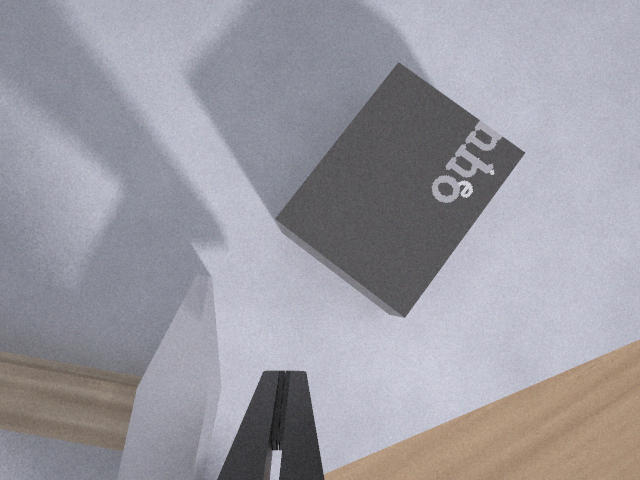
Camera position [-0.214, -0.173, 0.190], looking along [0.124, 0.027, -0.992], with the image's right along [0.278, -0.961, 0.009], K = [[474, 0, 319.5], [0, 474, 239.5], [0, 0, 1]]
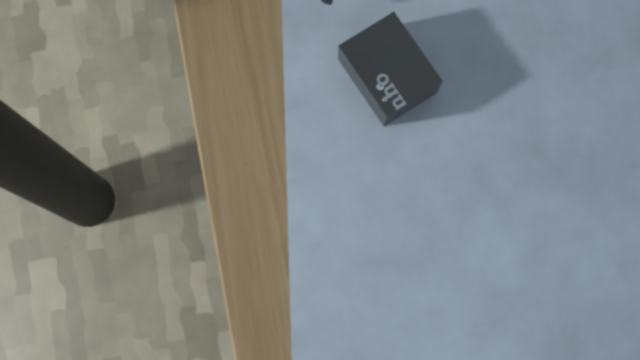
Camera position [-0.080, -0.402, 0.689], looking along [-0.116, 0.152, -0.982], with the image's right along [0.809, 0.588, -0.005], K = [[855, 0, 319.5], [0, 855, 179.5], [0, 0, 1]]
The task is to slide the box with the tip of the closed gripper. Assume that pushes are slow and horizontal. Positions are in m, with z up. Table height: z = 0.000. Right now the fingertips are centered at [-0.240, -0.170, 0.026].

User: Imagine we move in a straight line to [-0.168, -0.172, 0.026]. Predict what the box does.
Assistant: It slides, and turns clockwise by about 20° (seen from above).

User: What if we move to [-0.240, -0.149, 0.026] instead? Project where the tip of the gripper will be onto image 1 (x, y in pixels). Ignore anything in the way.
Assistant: [225, 357]

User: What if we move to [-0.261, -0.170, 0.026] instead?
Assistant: [267, 435]
